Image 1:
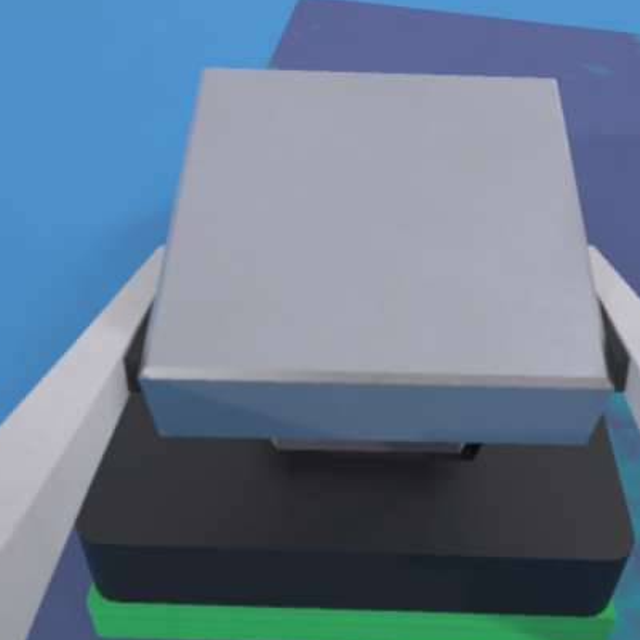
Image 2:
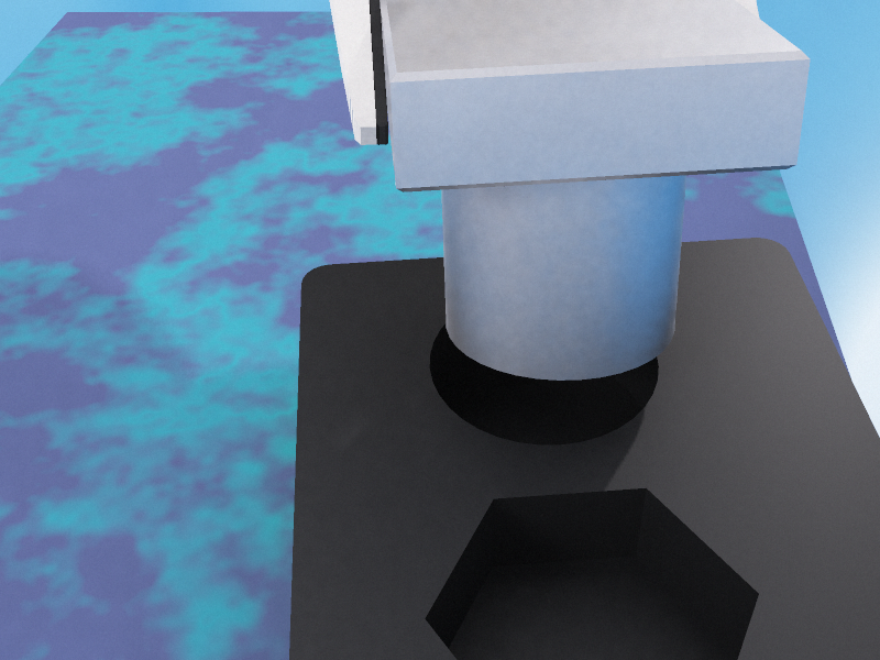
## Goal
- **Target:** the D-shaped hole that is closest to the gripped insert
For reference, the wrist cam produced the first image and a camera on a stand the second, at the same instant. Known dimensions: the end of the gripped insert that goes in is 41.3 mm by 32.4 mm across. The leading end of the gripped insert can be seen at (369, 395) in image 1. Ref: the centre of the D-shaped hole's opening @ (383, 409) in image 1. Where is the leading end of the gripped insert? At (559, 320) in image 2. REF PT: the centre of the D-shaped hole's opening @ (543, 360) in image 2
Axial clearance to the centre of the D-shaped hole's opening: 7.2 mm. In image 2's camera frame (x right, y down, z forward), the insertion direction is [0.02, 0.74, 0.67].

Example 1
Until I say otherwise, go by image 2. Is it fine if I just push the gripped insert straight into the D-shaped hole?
No. Tilt the gripped insert's rear end 13 degrees to the near side, pivoting on its leading end. Move the gripped insert 0.2 cm left and 0.3 cm to the near side. Then push it straight in.
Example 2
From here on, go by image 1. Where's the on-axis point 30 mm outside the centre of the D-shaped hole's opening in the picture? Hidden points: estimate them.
(391, 298)
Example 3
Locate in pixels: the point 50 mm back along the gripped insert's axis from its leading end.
(377, 226)
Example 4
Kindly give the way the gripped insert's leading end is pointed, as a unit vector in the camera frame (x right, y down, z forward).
[-0.03, 0.60, 0.80]
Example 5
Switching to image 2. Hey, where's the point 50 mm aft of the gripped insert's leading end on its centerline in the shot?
(565, 47)
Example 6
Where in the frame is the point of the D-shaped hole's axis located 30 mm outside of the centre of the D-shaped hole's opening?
(550, 229)
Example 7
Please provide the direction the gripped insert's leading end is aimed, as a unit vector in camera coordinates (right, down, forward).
[0.03, 0.87, 0.49]
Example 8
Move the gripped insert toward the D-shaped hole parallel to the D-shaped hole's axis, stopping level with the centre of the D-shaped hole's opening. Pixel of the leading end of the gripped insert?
(557, 349)
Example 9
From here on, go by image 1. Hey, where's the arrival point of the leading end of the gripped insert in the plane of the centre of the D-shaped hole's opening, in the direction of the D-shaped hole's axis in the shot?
(367, 419)
